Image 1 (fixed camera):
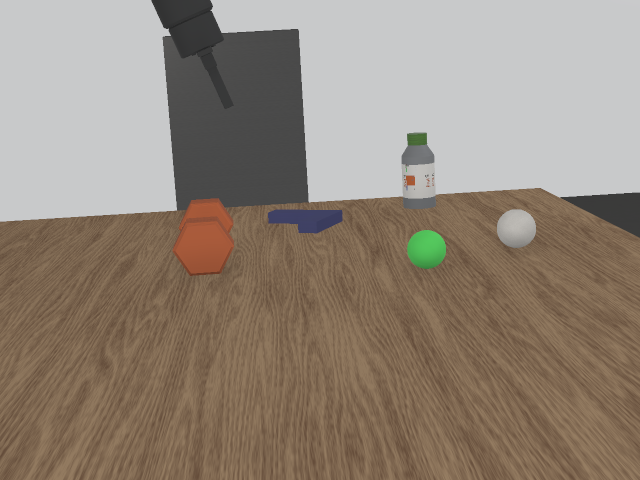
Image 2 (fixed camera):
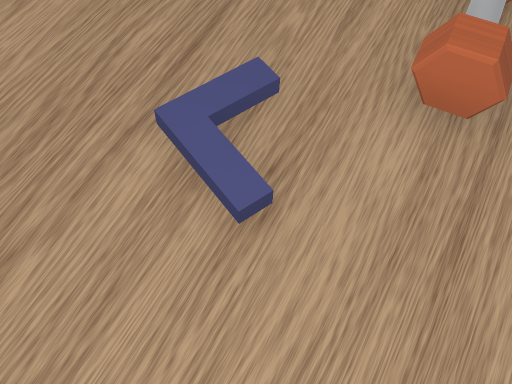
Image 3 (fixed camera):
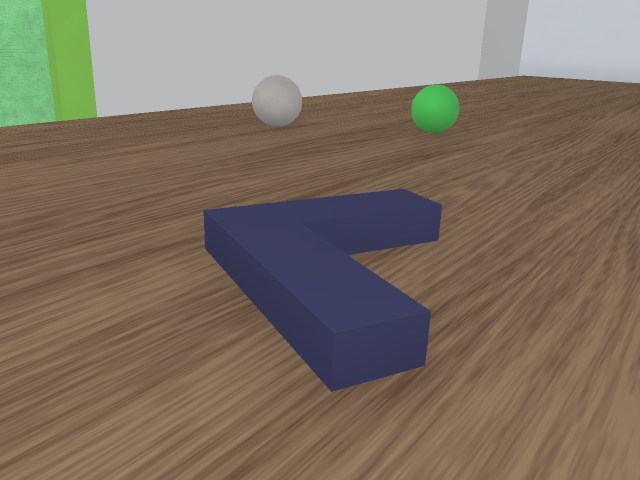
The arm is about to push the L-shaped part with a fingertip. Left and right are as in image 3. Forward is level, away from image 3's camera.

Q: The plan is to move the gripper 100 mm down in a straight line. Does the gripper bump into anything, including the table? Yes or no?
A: No
